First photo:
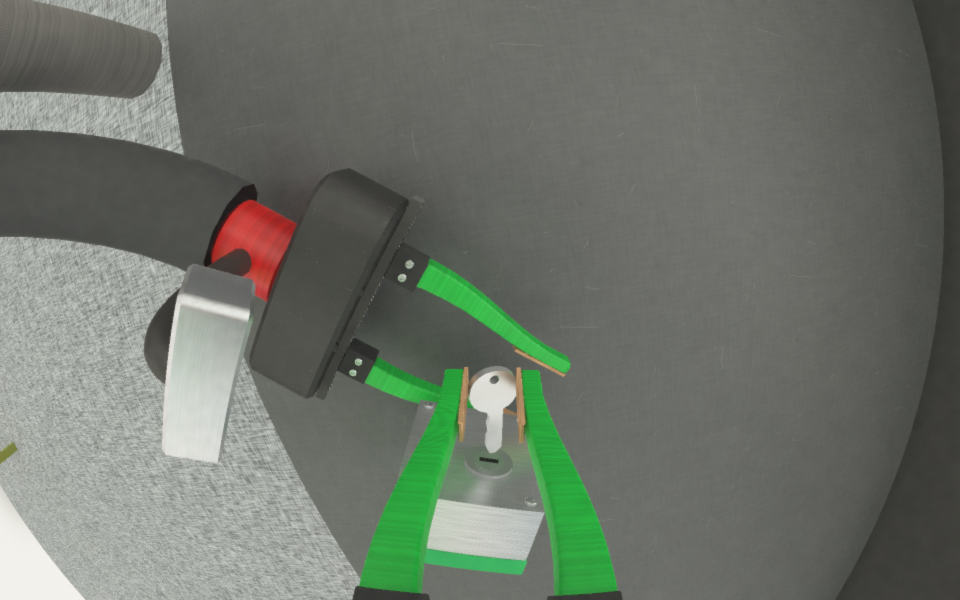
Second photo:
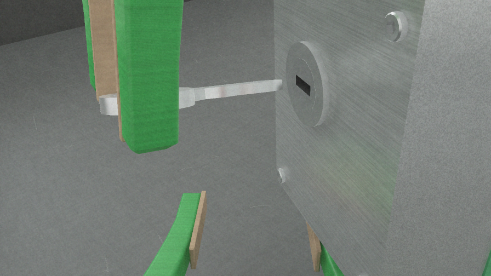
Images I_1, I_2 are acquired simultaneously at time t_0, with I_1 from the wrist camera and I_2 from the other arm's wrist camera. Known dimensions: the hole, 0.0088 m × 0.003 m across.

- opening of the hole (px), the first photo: [488, 460]
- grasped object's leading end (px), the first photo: [491, 450]
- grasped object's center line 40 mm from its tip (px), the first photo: [492, 379]
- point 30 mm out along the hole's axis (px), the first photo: [501, 405]
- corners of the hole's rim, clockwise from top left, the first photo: [479, 457], [498, 459], [498, 463], [479, 460]
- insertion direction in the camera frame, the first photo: [-0.18, 0.94, 0.31]
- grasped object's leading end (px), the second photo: [279, 84]
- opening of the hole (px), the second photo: [302, 85]
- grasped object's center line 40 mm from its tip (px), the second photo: [123, 102]
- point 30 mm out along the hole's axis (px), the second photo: [192, 106]
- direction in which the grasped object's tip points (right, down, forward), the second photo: [0.87, -0.16, 0.46]
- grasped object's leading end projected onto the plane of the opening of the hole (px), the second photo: [303, 80]
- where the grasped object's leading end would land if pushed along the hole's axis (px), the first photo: [488, 462]
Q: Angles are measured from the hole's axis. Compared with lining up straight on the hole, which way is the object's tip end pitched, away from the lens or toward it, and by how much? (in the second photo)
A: Away from the lens, 13°
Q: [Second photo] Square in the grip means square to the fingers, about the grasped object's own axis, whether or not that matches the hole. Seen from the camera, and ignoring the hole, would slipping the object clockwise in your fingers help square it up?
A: Yes
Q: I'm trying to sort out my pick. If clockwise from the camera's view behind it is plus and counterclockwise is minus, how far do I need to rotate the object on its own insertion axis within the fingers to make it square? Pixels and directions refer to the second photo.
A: 19°
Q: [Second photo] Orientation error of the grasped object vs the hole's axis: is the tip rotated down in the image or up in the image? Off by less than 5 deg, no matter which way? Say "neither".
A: neither
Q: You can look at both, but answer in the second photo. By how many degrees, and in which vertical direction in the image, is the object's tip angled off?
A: 3° down
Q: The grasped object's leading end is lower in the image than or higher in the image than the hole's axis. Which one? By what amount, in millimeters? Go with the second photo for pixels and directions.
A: higher, 1.4 mm
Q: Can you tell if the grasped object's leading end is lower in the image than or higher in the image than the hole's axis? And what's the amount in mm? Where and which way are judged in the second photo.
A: higher, 1.4 mm
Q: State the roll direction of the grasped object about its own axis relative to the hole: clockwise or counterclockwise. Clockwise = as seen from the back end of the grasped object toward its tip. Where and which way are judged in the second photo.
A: counterclockwise
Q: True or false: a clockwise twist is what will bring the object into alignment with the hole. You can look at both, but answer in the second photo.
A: True
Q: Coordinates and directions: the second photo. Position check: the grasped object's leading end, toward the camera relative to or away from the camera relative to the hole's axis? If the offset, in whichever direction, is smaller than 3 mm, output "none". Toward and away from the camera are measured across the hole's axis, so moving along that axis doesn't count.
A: none
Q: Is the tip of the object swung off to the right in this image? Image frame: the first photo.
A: Yes.
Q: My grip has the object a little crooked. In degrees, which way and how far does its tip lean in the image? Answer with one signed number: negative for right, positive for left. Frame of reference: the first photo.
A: -9°
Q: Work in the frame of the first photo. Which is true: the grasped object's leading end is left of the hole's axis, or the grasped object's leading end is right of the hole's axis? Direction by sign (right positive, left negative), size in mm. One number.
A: +0.2
